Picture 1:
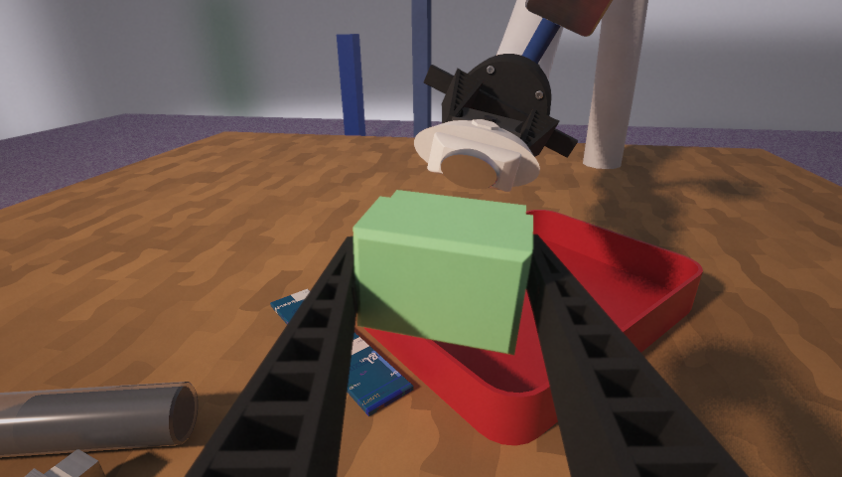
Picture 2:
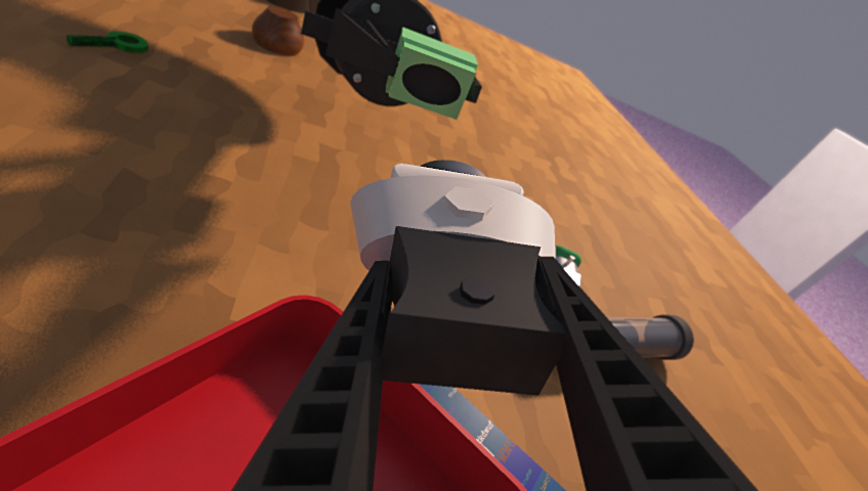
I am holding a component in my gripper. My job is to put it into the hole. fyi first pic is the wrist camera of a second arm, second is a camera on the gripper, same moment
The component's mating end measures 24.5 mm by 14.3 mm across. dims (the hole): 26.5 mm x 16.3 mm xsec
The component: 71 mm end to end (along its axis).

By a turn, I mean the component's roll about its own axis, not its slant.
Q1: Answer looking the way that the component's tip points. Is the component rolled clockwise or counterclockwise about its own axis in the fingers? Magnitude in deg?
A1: 13° clockwise

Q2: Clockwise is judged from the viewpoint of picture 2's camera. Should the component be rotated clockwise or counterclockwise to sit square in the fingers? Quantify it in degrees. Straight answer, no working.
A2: 13° counterclockwise

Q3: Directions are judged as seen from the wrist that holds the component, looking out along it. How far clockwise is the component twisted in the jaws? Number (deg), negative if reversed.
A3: +13

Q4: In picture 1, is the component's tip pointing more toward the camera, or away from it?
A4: Toward
